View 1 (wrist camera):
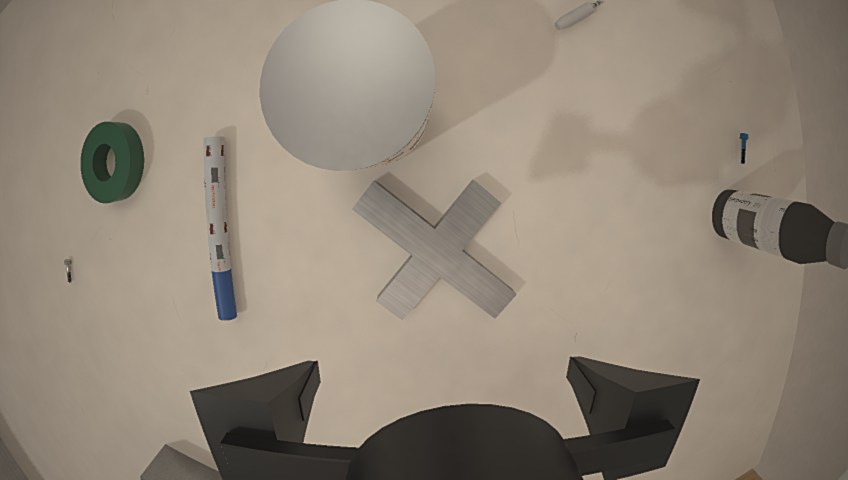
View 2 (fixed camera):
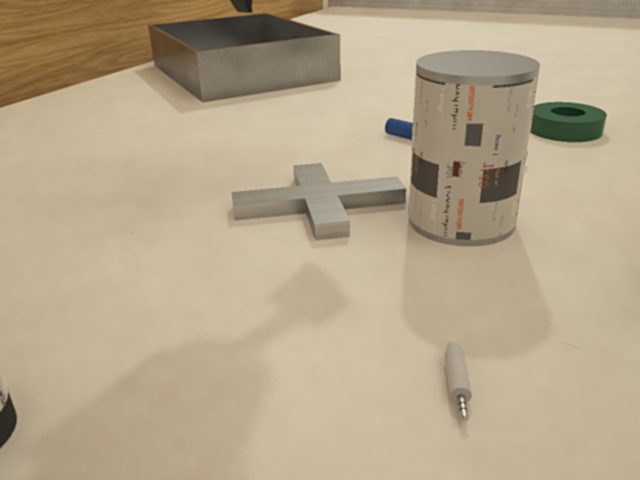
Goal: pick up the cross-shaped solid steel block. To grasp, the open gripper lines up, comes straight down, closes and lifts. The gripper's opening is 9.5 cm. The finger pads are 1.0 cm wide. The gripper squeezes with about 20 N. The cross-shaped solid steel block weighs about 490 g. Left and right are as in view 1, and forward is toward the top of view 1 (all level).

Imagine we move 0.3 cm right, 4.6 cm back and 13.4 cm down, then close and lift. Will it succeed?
No.
